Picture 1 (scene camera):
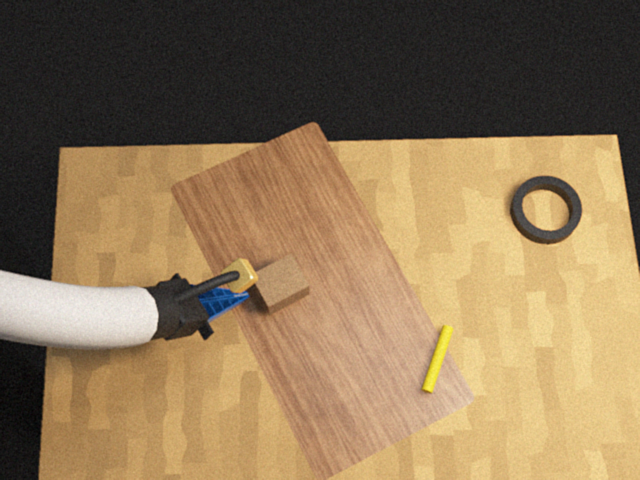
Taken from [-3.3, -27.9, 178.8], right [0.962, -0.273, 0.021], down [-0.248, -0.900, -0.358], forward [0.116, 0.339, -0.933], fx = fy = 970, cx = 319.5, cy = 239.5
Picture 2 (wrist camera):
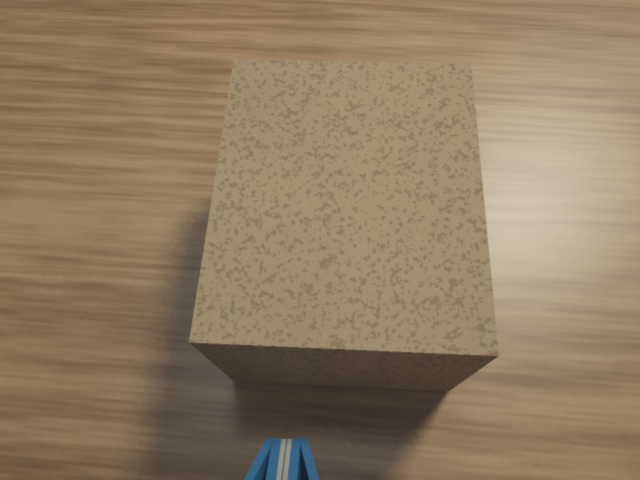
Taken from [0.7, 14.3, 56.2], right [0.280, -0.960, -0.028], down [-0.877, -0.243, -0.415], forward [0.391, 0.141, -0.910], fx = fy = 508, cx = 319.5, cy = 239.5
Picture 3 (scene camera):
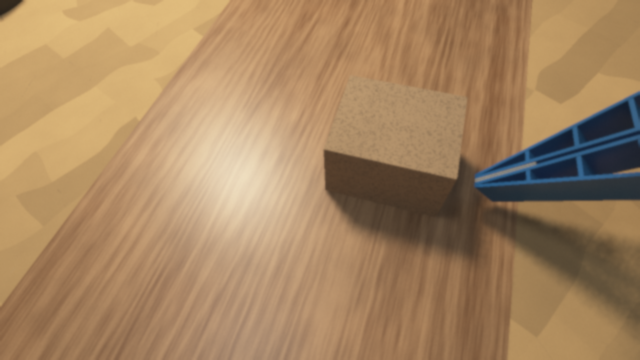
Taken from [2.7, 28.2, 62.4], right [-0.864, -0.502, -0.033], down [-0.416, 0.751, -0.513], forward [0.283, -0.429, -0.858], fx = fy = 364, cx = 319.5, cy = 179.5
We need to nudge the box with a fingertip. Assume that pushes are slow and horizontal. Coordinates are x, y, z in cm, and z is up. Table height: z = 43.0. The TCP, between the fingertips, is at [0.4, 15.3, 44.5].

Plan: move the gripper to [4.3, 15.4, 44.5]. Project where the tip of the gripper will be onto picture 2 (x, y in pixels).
[331, 300]

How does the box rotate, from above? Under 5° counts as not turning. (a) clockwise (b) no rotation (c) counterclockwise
b
